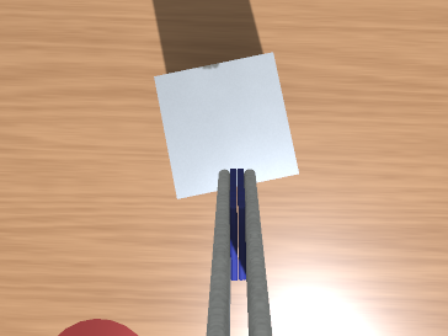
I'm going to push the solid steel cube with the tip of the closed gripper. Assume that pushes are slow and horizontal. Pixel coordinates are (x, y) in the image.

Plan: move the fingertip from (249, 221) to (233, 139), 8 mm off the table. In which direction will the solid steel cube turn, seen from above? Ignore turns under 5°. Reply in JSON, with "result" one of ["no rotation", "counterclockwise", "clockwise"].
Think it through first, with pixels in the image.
In the image, it goes mostly up.
The center of mass is at (227, 117).
The push's line passes through the center of mass.
Pushing up, through the center of mass, slides it with almost no turn.
Answer: {"result": "no rotation"}
